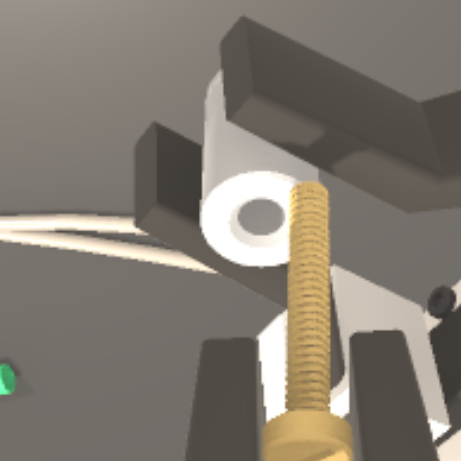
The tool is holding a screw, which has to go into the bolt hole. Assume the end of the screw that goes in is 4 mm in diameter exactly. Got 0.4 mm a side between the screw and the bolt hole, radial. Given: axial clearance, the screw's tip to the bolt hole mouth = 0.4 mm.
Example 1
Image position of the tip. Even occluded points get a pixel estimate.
[309, 193]

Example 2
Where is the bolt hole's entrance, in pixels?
[261, 222]

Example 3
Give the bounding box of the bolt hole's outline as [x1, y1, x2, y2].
[237, 204, 285, 241]

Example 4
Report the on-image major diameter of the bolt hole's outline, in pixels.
48 px

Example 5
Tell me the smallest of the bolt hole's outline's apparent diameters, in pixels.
37 px

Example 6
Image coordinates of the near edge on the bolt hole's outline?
[260, 204]

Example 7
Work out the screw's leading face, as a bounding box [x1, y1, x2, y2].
[289, 180, 328, 206]

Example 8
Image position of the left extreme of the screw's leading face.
[289, 193]

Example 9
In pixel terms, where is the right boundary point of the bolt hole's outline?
[285, 221]

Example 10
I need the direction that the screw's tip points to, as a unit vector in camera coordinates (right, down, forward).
[0.02, -0.69, 0.72]

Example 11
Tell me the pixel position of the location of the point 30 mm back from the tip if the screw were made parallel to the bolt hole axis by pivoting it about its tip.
[327, 420]

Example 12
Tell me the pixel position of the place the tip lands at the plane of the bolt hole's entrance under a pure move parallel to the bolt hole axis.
[308, 190]

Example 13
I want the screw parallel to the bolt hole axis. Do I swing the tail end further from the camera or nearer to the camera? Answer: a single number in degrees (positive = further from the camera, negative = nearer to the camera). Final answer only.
-9

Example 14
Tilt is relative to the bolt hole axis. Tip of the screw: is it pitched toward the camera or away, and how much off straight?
Toward, 9°

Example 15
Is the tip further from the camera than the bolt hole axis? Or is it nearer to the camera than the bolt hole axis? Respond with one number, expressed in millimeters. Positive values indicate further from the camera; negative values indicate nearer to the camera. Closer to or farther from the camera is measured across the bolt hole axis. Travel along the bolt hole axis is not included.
-3.8

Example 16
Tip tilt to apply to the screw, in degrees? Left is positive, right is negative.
+3°

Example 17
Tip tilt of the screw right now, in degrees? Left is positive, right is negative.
-3°
